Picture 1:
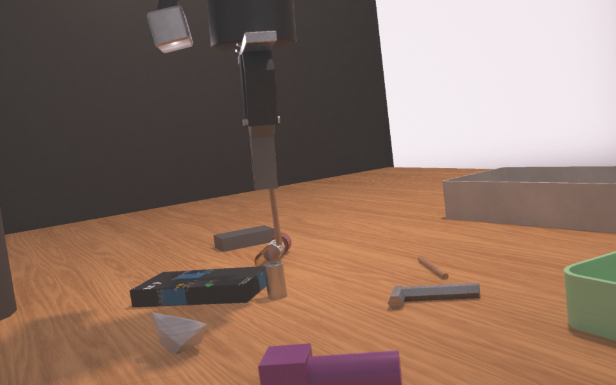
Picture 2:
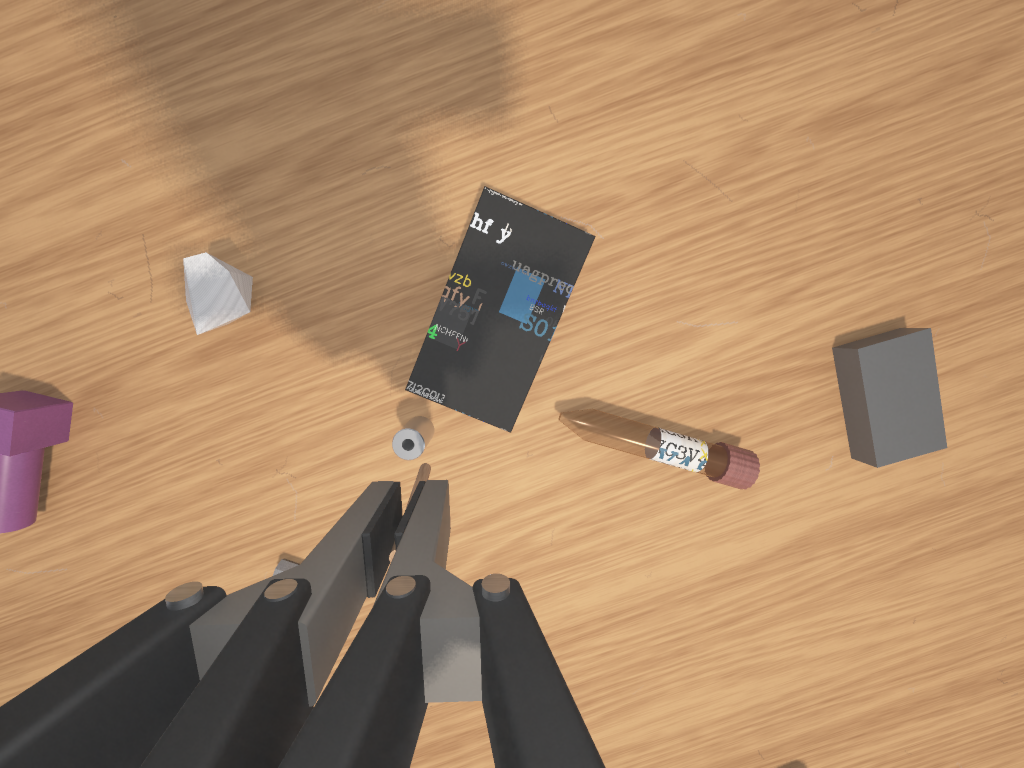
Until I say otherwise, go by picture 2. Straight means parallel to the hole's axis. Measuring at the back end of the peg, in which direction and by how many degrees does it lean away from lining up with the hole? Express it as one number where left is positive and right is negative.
-4.9°
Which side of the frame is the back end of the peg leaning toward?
Right
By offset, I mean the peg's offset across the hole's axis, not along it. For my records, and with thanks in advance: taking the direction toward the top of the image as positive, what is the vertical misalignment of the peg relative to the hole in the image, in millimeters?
-6.4 mm
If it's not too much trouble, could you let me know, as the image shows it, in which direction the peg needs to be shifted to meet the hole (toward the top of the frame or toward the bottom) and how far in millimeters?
Toward the top of the frame, 6.4 mm
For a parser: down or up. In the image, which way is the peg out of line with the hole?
down
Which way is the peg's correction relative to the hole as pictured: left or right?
Left
